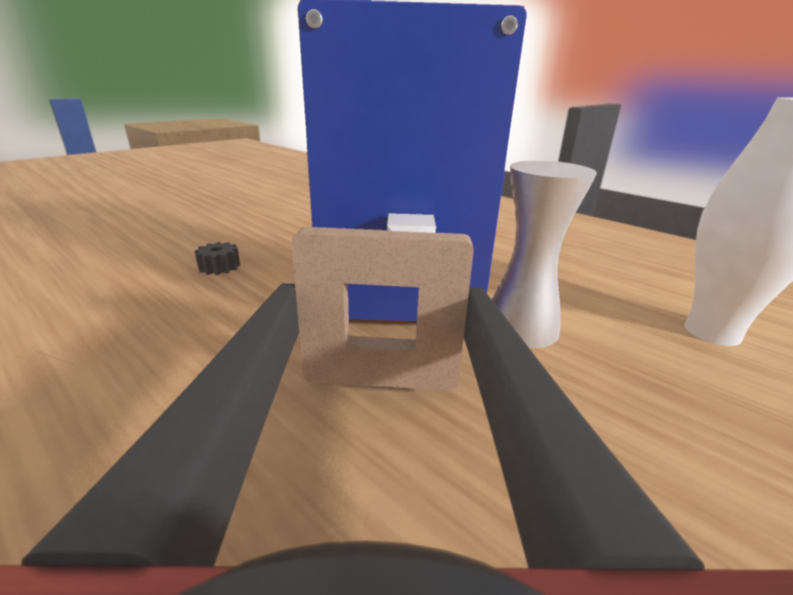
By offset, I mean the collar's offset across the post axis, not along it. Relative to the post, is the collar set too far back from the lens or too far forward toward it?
Too far back from the lens, 13.4 mm.
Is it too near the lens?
No
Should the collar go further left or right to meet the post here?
right
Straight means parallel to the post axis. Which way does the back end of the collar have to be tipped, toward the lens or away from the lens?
Away from the lens
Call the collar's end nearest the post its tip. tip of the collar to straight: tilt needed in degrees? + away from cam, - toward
-2°
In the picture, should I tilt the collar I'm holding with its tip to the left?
Yes
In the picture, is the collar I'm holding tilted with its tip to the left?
No
